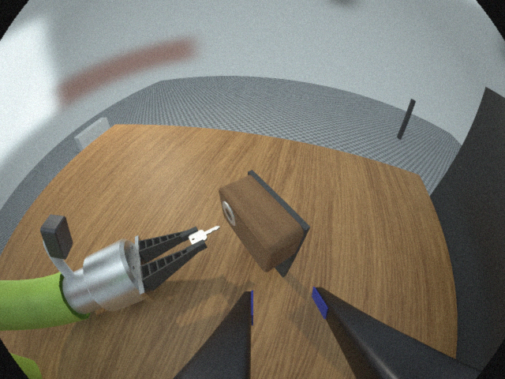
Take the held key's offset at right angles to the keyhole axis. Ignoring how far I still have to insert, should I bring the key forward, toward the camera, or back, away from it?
I should bring it forward.
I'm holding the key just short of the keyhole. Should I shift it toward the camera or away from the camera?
I should shift it toward the camera.
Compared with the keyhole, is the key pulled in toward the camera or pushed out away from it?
Pushed out
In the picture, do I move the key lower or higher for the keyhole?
Move it higher in the picture.
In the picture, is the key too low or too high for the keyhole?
It's too low in the picture.
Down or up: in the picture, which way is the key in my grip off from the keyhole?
down
